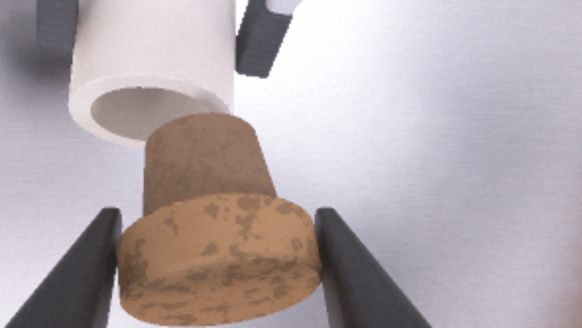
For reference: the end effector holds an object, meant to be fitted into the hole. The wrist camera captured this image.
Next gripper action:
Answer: Tilt the object's rear end 9 degrees to the left and 9 degrees away from the viewer, pivoting on its leading end. Move the object 12.7 mm to the left and 12.8 mm away from the viewer. Then guide it straight in.
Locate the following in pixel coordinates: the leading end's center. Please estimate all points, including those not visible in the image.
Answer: [201, 145]
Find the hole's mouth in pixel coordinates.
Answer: [151, 117]
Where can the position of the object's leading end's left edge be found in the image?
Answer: [144, 149]
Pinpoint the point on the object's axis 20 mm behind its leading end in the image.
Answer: [211, 220]
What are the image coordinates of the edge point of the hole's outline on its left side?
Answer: [90, 112]
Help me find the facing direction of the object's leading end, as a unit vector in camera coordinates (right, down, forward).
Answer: [-0.13, -0.91, 0.40]
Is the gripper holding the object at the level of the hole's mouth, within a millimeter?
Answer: no
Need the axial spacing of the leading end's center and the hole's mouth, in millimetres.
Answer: 12.9
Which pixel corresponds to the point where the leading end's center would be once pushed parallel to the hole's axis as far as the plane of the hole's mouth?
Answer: [203, 97]
